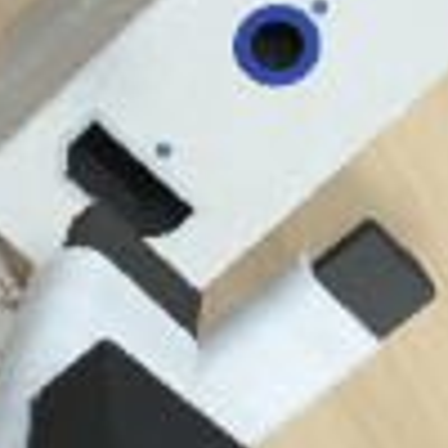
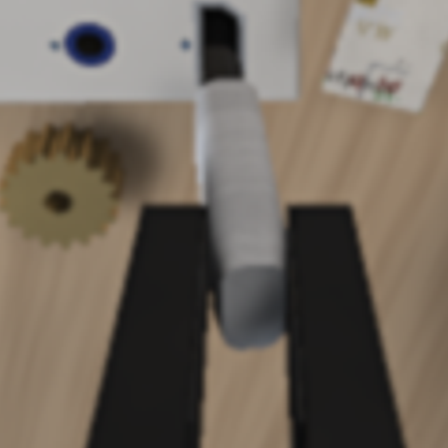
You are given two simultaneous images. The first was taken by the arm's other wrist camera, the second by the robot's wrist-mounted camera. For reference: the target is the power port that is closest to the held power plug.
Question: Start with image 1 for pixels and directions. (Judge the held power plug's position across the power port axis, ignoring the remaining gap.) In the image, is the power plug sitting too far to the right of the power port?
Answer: Yes
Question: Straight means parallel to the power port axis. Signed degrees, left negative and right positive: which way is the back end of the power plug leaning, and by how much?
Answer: -6°
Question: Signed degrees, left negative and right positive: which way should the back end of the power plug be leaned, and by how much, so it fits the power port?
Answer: +6°
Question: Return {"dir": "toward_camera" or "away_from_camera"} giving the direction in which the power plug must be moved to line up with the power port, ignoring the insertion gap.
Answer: {"dir": "toward_camera"}
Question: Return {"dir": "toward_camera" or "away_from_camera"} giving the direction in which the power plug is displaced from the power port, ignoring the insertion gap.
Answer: {"dir": "away_from_camera"}
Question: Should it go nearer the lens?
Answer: Yes
